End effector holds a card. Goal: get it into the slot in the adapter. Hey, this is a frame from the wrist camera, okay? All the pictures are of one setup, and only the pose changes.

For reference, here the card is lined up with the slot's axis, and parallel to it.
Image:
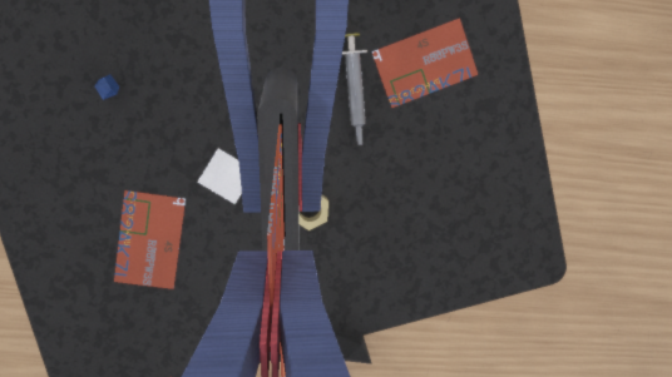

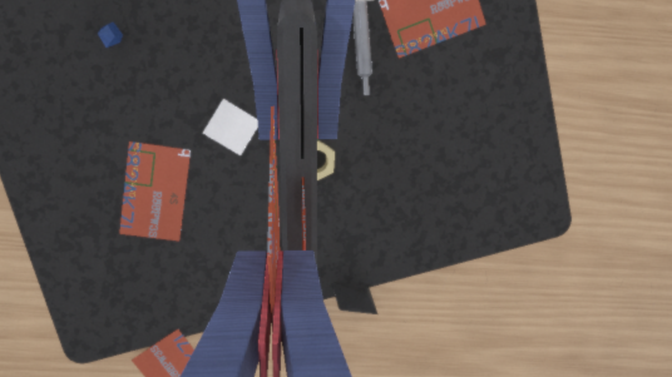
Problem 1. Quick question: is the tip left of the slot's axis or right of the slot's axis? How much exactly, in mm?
Left, 9.6 mm

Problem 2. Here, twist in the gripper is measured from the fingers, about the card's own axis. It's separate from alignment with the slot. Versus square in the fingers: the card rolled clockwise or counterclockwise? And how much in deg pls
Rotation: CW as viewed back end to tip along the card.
Counterclockwise, 0.8 deg

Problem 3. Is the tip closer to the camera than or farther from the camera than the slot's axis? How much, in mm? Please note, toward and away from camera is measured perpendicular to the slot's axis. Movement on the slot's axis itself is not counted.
Farther, 22.6 mm

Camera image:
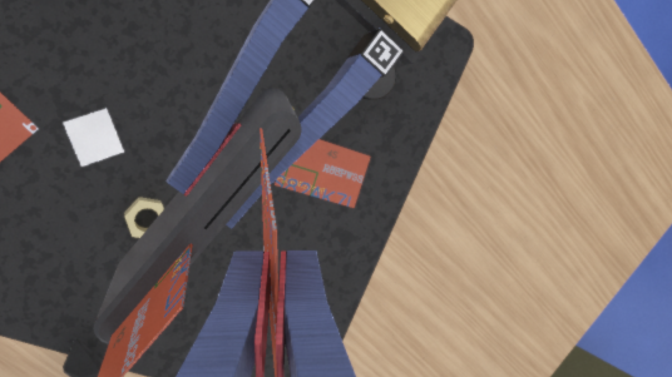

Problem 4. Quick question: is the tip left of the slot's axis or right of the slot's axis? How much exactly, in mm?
Right, 5.7 mm

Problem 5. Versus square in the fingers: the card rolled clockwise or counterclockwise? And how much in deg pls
Clockwise, 0.1 deg

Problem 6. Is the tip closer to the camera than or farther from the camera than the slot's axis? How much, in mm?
Farther, 2.2 mm

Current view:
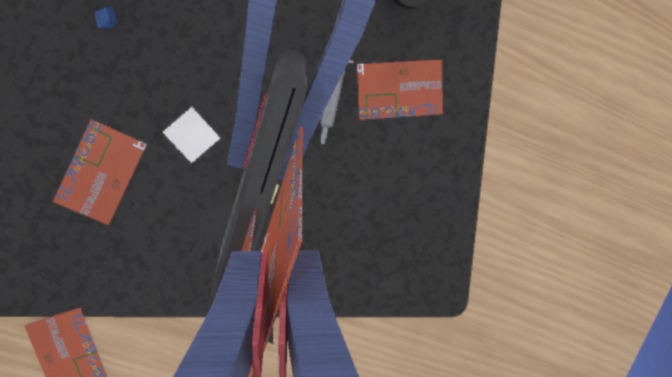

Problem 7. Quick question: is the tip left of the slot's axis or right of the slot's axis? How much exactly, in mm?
Right, 3.6 mm

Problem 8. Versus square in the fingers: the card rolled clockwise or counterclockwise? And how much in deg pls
Clockwise, 17.2 deg

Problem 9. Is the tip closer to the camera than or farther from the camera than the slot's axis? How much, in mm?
Farther, 0.7 mm

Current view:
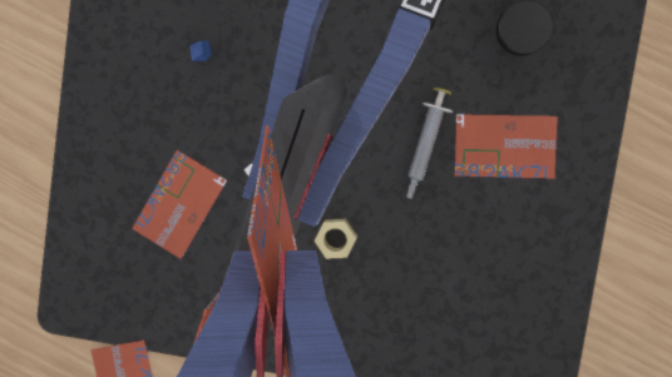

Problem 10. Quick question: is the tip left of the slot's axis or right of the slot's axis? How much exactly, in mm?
Right, 1.9 mm

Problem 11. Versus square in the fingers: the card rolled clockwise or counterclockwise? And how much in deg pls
Counterclockwise, 10.8 deg

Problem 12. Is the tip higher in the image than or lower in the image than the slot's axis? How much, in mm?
Lower, 5.5 mm

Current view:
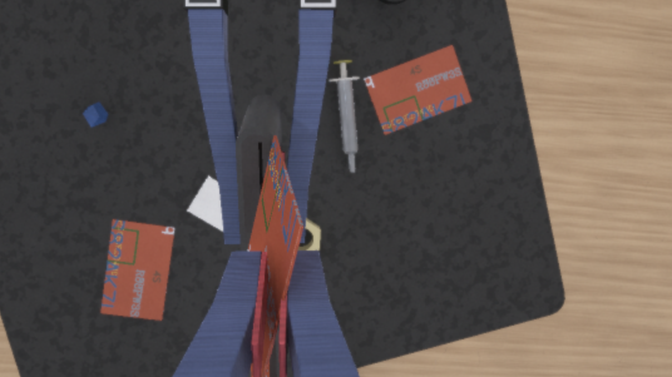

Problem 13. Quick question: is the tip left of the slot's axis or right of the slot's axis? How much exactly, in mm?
Left, 1.3 mm

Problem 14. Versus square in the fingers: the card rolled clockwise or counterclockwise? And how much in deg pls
Clockwise, 13.9 deg

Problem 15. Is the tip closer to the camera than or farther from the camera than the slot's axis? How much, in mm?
Closer, 3.6 mm
